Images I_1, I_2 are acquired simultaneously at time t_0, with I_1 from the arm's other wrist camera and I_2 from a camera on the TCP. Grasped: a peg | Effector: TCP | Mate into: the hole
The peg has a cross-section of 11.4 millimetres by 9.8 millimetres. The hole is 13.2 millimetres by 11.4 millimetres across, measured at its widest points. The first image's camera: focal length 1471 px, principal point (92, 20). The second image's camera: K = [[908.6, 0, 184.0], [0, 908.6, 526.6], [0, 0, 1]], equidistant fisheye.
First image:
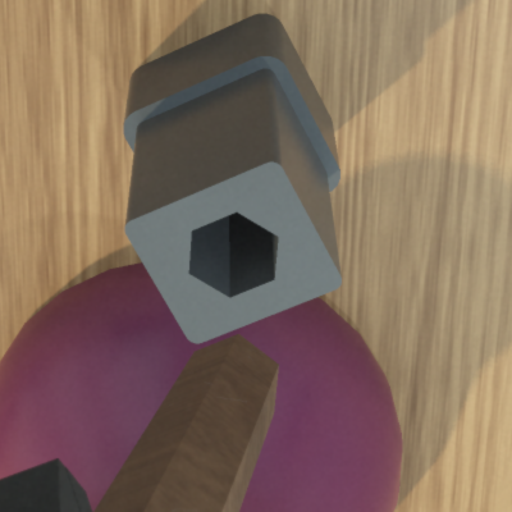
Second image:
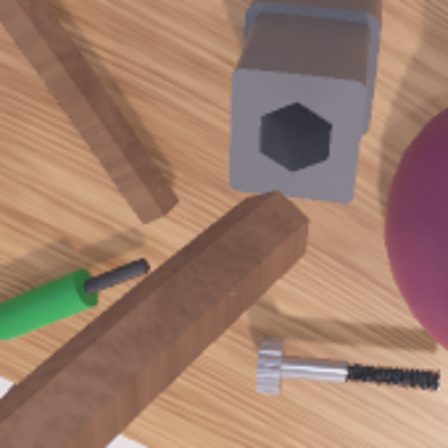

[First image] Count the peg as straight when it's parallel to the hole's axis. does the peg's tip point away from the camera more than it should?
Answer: yes
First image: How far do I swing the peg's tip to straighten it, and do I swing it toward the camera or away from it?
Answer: 21°, toward the camera
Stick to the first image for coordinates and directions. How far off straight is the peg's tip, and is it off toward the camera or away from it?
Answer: 21°, away from the camera
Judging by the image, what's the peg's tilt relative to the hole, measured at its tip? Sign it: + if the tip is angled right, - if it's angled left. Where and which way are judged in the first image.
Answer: 8°
